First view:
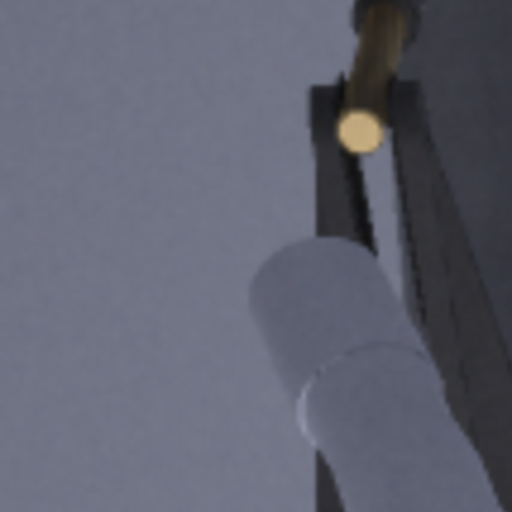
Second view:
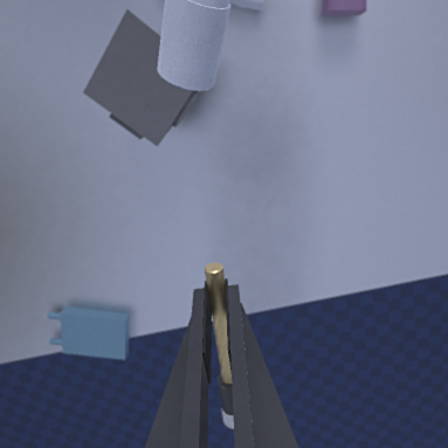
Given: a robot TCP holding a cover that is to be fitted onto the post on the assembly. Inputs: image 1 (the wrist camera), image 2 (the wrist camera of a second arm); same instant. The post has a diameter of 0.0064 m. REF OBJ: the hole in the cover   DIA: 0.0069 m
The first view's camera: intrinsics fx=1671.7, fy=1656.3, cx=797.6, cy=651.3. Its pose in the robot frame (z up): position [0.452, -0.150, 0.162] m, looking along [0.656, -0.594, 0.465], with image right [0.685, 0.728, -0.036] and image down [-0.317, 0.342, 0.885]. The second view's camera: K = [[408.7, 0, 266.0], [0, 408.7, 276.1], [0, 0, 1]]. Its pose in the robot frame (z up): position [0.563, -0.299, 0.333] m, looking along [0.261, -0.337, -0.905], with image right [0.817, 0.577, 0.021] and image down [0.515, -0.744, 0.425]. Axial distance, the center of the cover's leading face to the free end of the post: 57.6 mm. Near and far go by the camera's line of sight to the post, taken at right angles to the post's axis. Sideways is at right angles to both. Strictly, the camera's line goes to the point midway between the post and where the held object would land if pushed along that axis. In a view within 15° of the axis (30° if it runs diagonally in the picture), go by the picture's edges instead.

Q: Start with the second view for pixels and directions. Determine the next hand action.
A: Tilt the cover's back end 18 deg to the left and 17 deg further from the camera, pivoting on its leading end. Move the cover 2 mm nearer to the camera. Then guide it straight on.
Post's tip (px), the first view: (360, 133)
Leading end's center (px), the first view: (317, 293)
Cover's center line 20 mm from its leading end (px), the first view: (375, 408)
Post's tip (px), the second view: (213, 266)
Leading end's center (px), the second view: (186, 77)
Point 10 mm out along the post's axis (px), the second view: (209, 240)
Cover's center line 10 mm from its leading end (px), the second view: (192, 36)
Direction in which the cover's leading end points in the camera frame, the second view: [-0.30, 0.66, 0.69]
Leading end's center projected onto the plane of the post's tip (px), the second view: (213, 264)
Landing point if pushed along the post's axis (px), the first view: (357, 119)
